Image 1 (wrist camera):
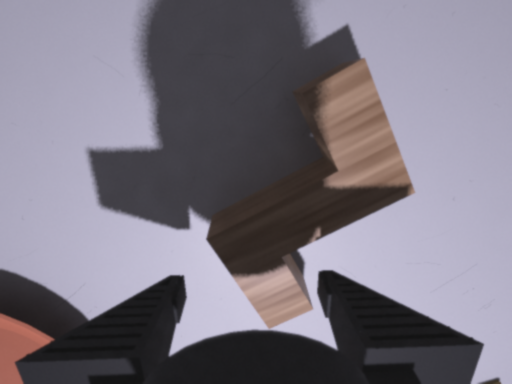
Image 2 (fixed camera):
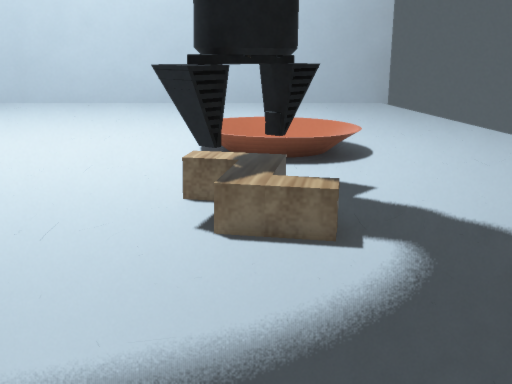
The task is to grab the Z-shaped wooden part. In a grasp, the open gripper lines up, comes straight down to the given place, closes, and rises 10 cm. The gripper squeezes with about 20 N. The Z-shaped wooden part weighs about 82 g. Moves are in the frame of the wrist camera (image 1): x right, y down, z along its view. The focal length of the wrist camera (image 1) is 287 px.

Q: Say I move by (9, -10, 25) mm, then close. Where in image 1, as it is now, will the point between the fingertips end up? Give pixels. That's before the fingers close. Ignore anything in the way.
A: (267, 251)

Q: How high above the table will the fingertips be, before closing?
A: 11 mm

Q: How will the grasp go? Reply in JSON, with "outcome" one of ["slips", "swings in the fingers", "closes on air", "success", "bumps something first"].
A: {"outcome": "success"}

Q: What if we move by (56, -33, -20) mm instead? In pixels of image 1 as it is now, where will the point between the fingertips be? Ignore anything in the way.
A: (389, 219)
